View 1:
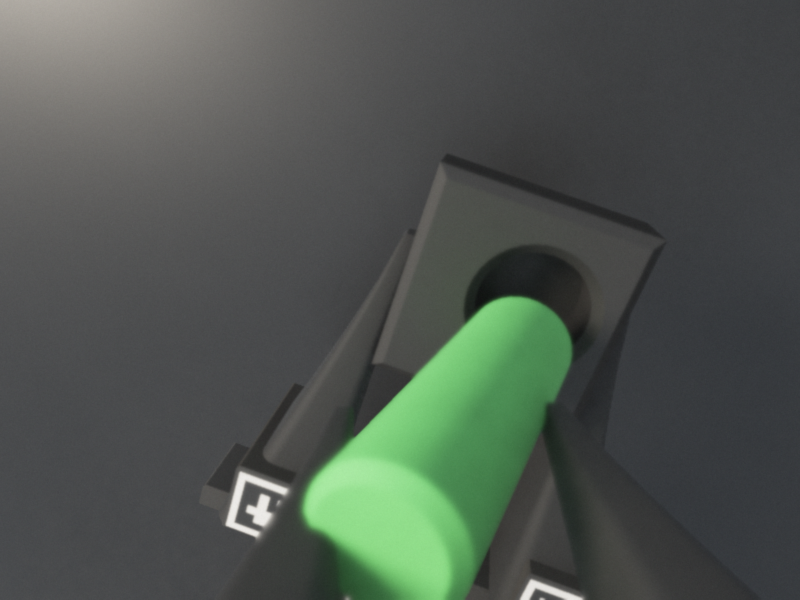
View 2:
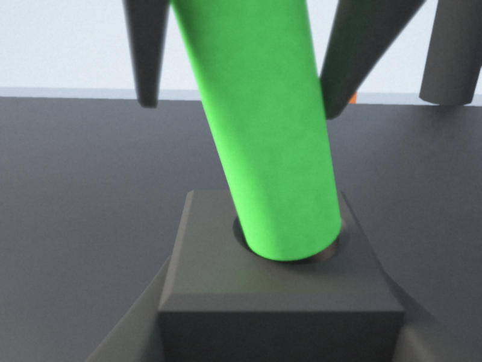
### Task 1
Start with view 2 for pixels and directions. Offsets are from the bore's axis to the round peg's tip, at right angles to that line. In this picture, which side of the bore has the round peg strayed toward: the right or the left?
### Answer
It has strayed toward the right.
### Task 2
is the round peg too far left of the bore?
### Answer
no
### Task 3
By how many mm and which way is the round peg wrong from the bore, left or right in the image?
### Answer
0.8 mm right
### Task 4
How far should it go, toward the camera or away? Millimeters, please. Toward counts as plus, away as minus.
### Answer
-5.9 mm
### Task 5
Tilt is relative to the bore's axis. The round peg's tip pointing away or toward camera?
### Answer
away
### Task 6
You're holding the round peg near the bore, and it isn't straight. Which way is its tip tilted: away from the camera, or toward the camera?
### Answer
away
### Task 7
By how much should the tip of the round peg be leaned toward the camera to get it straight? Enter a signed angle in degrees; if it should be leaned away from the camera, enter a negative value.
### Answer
6°
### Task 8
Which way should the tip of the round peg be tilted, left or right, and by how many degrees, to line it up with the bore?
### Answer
Left, 14 degrees
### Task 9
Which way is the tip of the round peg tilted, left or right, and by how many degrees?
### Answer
Right, 14 degrees
